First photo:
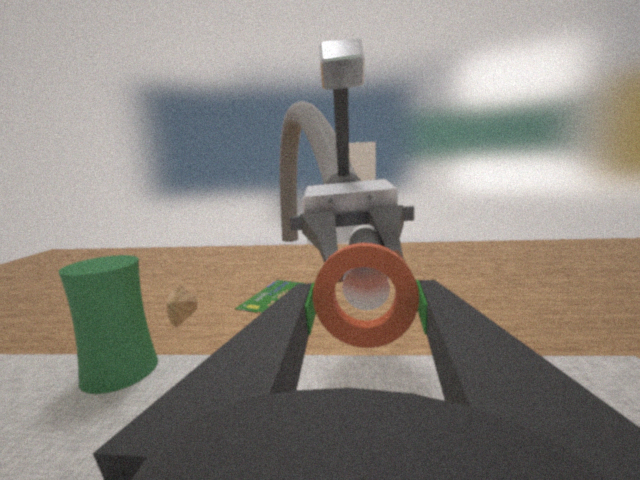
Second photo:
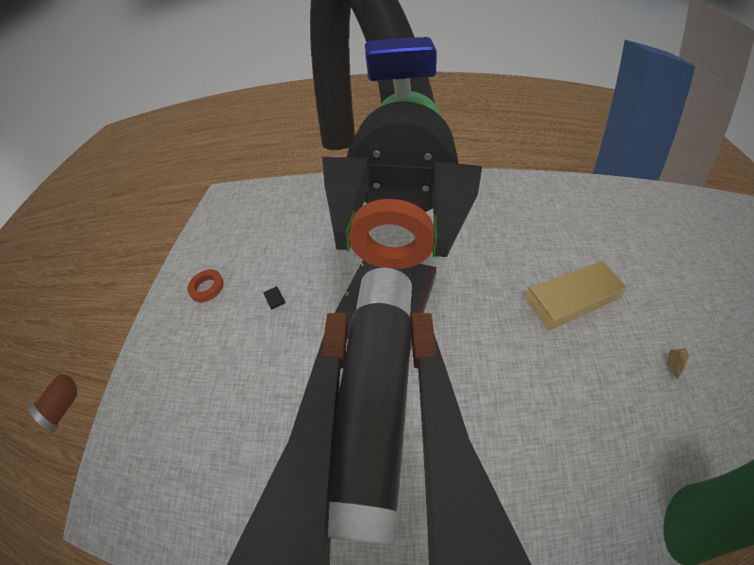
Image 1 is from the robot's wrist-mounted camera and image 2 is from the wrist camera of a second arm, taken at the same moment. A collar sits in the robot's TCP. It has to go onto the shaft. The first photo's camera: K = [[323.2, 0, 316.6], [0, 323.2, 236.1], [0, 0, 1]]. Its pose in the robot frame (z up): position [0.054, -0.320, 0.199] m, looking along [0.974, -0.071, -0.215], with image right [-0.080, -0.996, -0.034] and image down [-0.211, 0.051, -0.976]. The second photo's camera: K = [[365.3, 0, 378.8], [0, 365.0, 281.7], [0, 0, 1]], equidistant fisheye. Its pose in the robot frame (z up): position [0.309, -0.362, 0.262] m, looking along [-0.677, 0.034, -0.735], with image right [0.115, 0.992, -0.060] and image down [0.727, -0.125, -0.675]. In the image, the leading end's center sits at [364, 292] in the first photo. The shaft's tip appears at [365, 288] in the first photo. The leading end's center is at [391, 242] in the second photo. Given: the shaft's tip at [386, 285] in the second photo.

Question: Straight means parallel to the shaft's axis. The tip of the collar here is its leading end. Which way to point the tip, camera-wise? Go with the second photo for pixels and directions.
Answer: Toward the camera.

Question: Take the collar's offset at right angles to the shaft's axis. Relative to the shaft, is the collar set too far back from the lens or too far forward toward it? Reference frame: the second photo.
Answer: Too far forward toward the lens, 6.6 mm.

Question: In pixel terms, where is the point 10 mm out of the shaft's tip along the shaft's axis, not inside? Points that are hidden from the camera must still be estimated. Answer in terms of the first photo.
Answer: [366, 296]

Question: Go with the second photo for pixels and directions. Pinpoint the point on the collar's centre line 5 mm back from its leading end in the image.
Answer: [391, 235]

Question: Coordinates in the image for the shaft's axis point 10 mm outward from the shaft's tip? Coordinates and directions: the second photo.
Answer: [388, 269]

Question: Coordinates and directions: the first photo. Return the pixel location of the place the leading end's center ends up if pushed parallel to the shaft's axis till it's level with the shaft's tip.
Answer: [364, 275]

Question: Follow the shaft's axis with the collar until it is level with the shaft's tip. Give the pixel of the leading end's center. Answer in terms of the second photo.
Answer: [387, 275]

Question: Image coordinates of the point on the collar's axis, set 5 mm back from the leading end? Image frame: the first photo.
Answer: [364, 295]

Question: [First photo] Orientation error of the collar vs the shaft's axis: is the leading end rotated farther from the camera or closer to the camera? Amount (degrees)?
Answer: 6° farther
